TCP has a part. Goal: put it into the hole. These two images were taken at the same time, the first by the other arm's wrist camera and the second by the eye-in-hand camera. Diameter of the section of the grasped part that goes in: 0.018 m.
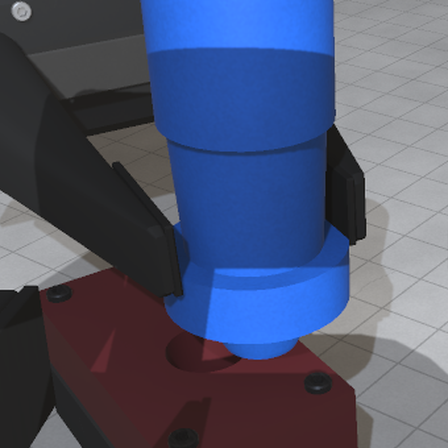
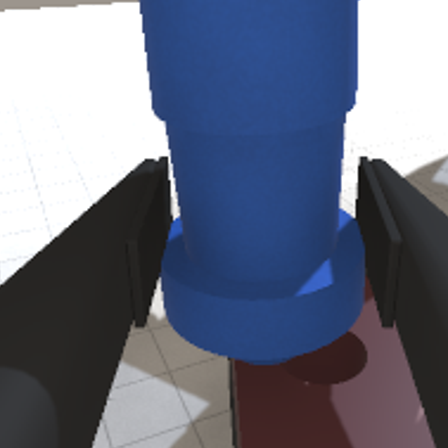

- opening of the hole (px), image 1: (207, 347)
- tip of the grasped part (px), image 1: (261, 339)
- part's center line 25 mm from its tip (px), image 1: (254, 237)
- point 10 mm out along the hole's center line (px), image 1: (201, 309)
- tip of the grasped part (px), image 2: (265, 338)
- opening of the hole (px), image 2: (321, 351)
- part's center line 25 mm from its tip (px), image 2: (260, 232)
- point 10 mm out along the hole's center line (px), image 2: (323, 311)
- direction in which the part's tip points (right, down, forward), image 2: [0.04, 0.90, 0.43]
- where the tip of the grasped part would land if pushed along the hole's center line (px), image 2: (265, 340)
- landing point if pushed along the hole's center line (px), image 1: (261, 340)
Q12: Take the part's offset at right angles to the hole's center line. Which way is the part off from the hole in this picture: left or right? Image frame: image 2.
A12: left
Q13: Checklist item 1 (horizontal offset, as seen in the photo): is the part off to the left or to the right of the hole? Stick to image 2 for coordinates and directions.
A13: Left
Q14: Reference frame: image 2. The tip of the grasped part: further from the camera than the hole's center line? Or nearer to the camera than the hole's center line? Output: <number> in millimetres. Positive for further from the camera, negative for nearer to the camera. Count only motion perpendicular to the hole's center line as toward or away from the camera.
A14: 3
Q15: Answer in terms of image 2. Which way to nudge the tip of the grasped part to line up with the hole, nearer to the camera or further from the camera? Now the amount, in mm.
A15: 3 mm nearer
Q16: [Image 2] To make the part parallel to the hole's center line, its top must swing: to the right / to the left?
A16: right
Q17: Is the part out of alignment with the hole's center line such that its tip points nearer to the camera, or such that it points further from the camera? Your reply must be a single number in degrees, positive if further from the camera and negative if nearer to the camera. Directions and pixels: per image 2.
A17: 0
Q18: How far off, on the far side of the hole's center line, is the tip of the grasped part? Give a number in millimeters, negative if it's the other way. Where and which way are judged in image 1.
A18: 0
